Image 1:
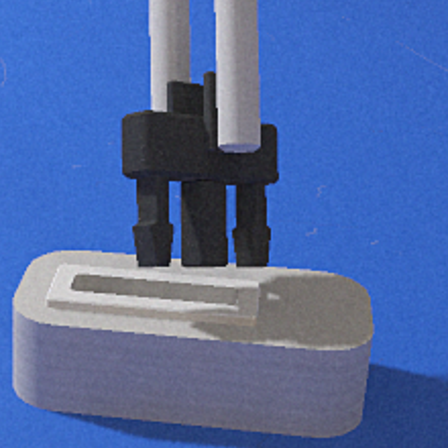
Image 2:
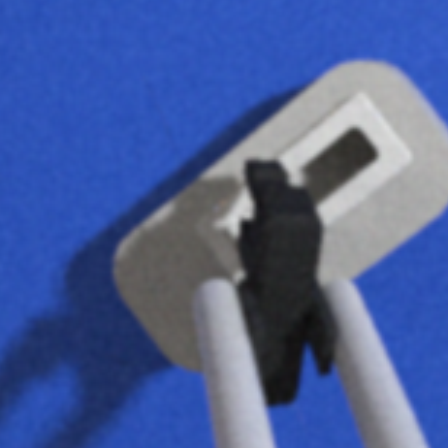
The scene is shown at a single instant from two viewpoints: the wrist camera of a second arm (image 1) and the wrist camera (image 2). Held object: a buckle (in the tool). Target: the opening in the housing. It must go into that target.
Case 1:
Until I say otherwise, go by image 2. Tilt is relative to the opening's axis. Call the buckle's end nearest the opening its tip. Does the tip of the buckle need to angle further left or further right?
Further right
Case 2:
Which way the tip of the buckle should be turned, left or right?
It should be turned to the right.
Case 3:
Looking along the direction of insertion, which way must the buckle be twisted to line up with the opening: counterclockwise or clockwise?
clockwise
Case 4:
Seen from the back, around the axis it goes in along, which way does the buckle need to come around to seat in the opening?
Clockwise
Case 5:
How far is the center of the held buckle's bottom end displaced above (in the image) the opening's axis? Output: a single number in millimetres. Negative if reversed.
-8
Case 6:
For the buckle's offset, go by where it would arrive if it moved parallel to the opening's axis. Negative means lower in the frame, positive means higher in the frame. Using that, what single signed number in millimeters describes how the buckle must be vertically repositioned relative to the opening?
+8 mm
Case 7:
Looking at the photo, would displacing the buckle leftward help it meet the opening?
No
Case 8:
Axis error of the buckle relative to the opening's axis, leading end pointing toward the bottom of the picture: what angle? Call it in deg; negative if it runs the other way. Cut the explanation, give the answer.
-16
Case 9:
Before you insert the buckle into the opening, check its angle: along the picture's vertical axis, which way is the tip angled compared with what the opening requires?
Up
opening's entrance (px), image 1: [155, 289]
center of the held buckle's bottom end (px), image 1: [204, 267]
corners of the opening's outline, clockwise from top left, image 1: [75, 273], [239, 287], [237, 305], [68, 290]
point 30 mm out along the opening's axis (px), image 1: [160, 167]
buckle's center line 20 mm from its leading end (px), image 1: [203, 179]
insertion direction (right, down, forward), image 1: [-0.04, 0.91, 0.41]
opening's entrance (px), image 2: [299, 194]
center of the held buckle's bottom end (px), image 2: [255, 232]
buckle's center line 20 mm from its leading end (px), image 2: [271, 281]
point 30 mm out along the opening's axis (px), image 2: [268, 218]
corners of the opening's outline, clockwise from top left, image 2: [220, 230], [356, 122], [382, 155], [244, 262]
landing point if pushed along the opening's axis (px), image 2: [262, 226]
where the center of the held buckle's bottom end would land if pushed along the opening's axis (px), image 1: [203, 292]
